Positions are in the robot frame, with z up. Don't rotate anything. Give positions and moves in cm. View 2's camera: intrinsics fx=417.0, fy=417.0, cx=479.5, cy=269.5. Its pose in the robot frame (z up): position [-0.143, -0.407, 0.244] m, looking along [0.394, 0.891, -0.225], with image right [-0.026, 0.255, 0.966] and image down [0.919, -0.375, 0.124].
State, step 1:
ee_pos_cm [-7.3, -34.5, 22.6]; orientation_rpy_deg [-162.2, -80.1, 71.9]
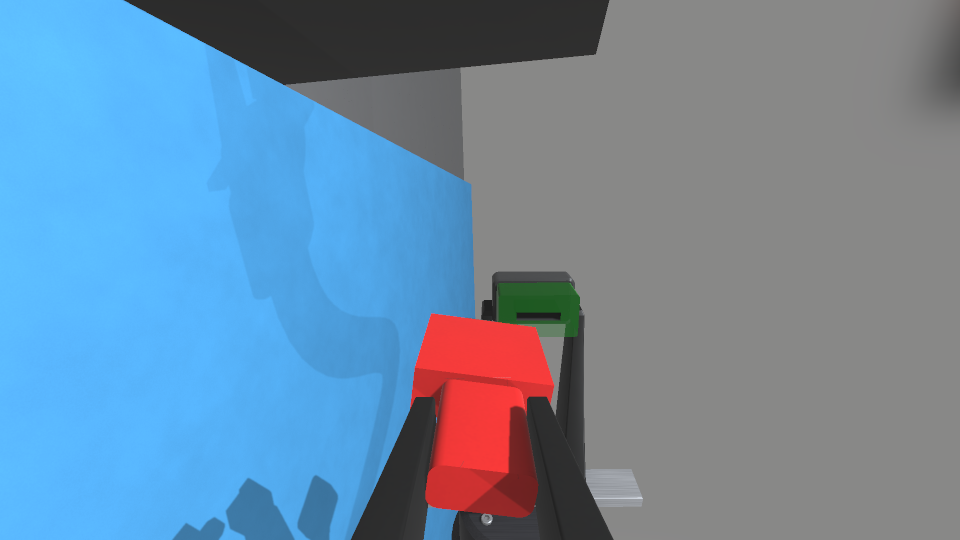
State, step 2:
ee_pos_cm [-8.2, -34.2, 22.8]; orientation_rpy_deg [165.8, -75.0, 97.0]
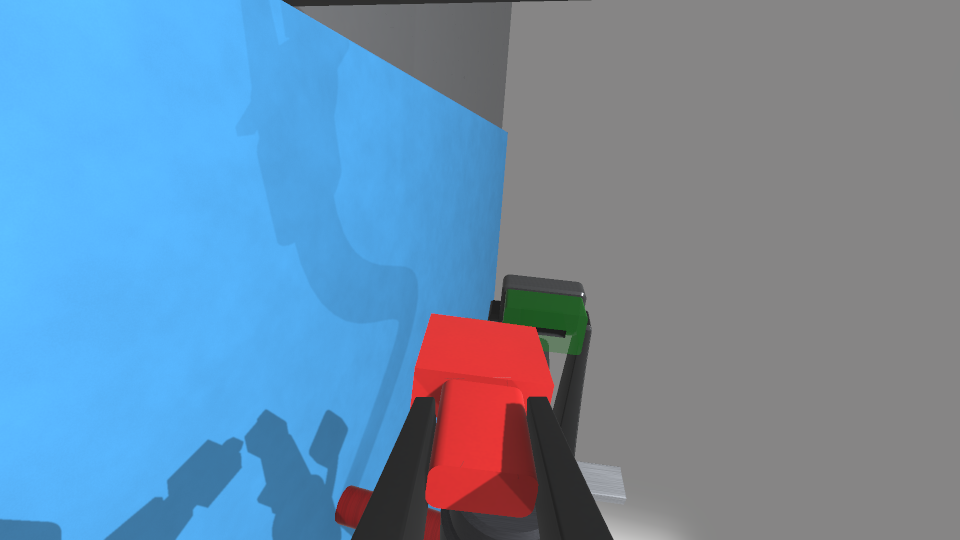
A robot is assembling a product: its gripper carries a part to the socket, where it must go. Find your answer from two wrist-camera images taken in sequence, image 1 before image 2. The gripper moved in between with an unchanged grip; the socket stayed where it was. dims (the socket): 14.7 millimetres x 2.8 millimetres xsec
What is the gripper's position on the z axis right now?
22.8 cm
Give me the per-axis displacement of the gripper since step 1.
[-0.9, 0.3, 0.2]
